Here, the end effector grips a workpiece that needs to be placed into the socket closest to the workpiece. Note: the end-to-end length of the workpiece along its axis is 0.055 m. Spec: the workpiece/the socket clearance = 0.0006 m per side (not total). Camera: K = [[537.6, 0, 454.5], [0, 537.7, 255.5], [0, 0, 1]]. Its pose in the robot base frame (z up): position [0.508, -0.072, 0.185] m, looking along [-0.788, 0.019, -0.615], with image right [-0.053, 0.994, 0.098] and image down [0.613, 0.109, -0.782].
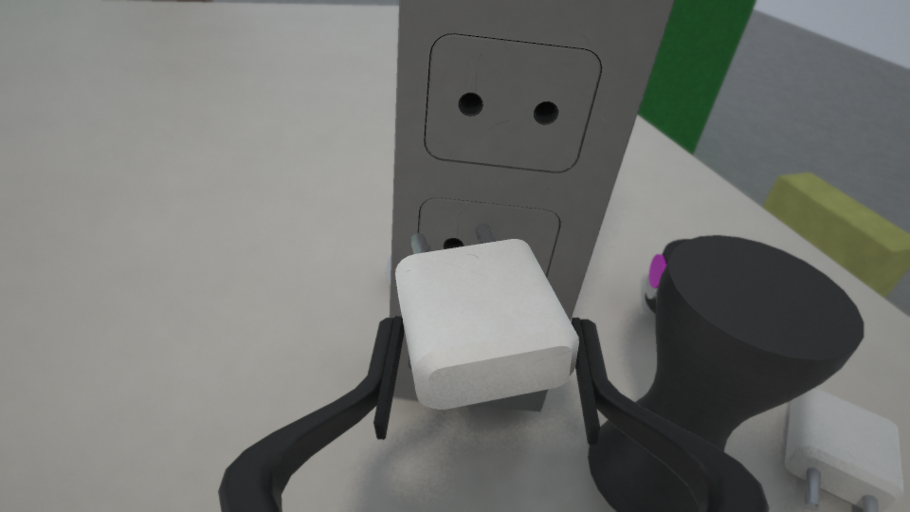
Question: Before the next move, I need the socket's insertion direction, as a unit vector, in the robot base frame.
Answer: [-1.00, 0.00, 0.00]
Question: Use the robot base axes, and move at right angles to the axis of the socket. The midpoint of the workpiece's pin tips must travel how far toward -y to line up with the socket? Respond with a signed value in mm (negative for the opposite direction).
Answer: -11
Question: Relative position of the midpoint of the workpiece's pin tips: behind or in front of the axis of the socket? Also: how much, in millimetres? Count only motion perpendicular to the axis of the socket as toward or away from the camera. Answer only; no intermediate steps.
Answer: 7 mm in front
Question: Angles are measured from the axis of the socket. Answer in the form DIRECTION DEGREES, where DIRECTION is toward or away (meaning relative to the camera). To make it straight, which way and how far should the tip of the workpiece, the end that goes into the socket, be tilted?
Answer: toward 2
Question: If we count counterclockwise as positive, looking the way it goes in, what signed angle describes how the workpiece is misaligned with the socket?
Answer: 8°
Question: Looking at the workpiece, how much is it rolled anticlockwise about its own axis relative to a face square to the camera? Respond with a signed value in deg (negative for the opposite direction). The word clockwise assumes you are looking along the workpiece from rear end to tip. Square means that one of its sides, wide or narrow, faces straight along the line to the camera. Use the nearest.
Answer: -13
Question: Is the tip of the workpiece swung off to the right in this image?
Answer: No.
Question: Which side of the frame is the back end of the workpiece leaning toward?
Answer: Right
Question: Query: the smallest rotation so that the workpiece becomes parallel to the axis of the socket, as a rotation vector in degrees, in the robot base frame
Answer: [0, 2, -15]
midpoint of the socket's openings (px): (484, 249)
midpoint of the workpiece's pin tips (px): (450, 233)
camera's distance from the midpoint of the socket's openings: 16.2 cm
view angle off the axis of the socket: 37°
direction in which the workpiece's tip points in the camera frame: [-0.20, -0.59, 0.78]
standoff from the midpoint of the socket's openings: 3 mm
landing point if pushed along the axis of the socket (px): (450, 227)
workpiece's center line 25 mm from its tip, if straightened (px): (444, 291)
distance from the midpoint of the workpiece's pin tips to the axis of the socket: 13 mm
